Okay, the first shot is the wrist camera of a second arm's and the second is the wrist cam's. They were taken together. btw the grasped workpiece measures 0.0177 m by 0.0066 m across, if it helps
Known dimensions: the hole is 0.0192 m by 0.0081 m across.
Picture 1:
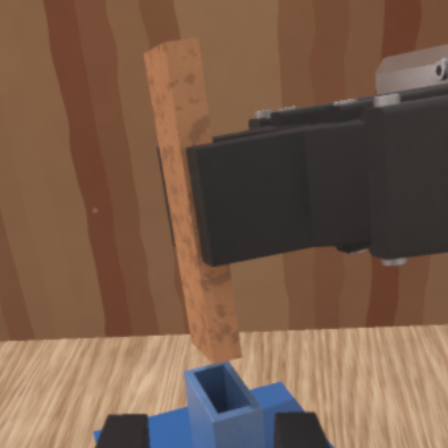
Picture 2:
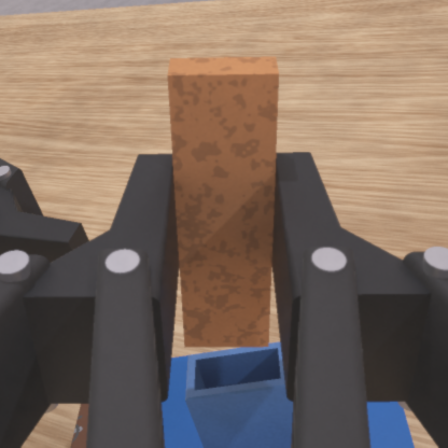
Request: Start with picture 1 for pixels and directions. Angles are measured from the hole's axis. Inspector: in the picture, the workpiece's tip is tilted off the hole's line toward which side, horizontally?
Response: Right
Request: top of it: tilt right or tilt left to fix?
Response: right
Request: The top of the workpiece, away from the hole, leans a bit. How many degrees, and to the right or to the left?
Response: 3° to the left
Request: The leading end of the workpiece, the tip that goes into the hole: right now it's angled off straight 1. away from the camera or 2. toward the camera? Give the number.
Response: 2
